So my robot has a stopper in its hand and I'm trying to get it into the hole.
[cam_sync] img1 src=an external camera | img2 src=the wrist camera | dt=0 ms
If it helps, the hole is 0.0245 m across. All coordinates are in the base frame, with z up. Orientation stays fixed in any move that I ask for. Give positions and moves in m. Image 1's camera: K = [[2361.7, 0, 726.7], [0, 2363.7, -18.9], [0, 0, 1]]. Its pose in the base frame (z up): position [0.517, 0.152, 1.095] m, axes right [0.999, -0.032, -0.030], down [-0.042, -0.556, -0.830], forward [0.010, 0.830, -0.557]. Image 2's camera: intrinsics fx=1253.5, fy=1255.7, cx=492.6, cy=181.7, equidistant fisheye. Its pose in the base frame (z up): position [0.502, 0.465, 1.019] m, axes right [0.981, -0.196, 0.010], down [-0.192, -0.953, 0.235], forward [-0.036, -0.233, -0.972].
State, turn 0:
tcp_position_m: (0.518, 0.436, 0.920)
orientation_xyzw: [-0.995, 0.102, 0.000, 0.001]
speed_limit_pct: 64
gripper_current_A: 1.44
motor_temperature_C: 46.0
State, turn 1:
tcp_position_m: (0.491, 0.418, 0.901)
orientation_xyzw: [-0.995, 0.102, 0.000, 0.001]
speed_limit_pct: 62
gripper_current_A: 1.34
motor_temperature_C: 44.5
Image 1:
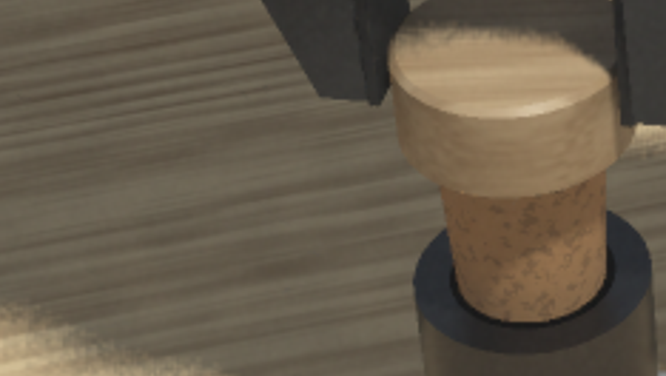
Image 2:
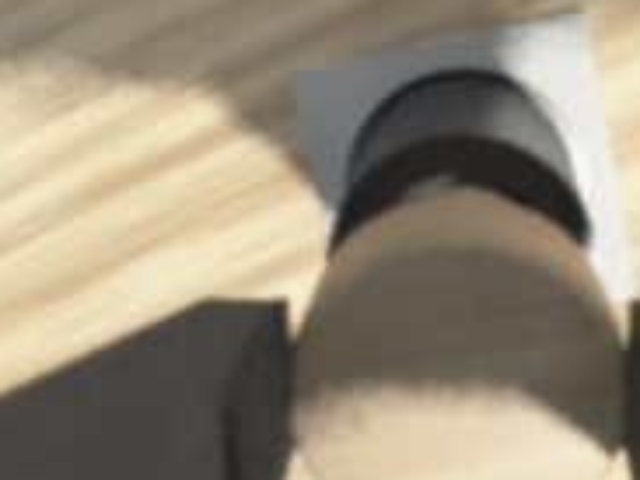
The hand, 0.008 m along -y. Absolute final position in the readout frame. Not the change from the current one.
(0.491, 0.410, 0.901)
